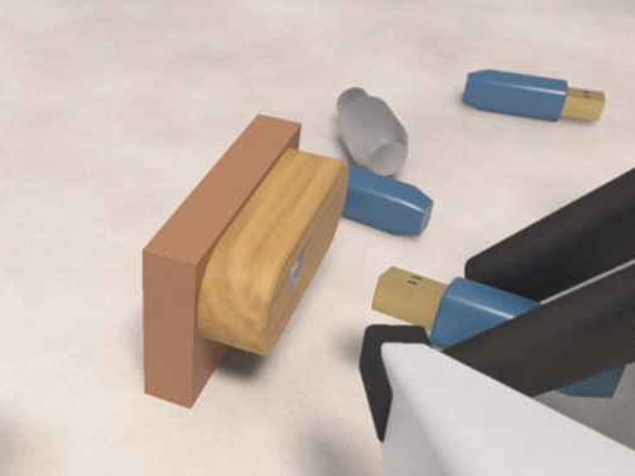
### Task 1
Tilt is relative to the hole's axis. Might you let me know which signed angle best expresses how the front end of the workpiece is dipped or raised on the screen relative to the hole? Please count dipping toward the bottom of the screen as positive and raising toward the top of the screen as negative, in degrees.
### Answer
-4°
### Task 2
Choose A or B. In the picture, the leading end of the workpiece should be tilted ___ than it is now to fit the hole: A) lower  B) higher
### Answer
A
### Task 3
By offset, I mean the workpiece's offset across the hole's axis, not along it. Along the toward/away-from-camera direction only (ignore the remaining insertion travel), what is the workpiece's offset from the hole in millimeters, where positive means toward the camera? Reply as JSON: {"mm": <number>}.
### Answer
{"mm": 3}
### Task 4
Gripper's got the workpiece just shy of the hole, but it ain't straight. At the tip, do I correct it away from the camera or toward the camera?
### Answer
Toward
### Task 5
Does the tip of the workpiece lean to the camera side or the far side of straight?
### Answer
It leans to the far side, by 6°.
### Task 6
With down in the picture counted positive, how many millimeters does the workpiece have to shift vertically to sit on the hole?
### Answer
1 mm
